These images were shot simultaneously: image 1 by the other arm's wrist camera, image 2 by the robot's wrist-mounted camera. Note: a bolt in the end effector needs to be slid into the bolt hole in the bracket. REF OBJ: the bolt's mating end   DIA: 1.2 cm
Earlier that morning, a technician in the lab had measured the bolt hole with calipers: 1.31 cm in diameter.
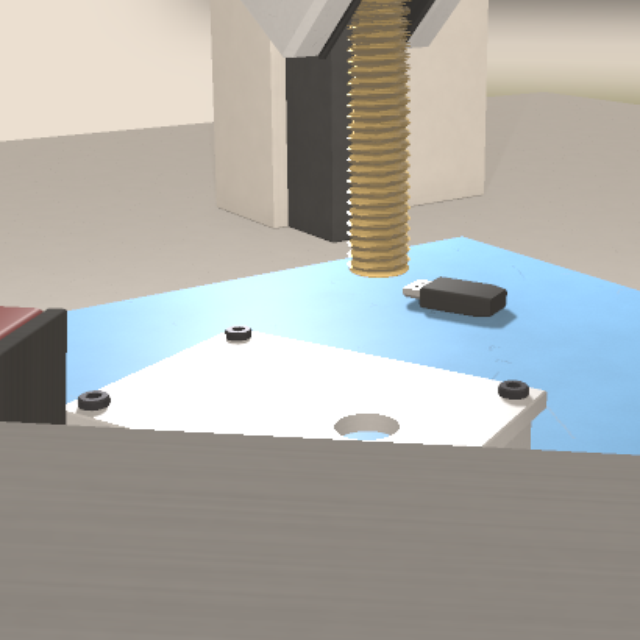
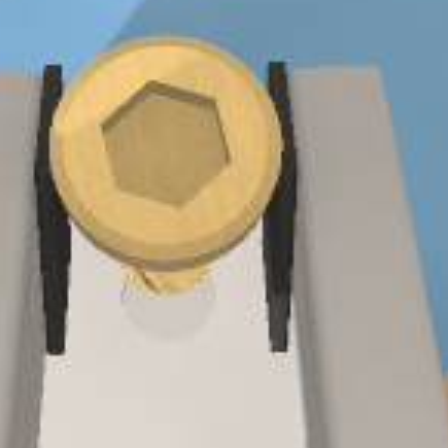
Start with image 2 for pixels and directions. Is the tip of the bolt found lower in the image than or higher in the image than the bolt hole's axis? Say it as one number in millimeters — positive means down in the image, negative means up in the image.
-3.0

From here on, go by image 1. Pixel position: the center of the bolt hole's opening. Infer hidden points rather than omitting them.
(366, 426)

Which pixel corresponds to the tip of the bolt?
(378, 269)

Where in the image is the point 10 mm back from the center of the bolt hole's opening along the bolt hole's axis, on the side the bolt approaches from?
(366, 378)

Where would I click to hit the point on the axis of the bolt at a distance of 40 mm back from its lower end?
(379, 58)

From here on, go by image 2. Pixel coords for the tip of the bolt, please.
(166, 249)

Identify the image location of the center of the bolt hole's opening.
(168, 296)

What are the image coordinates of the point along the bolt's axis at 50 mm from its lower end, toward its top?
(166, 184)

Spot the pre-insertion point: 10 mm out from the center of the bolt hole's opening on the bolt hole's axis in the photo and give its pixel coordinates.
(168, 290)

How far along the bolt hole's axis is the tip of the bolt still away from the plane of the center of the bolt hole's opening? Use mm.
32.7 mm

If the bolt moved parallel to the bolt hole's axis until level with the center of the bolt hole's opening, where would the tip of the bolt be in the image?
(166, 276)

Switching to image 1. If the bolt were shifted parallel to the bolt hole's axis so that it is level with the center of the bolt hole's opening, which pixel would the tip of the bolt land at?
(378, 430)

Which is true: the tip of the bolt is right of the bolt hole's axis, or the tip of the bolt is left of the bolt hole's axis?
Right

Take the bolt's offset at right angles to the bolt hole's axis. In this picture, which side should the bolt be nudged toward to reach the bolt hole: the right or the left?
It should be nudged toward the left.
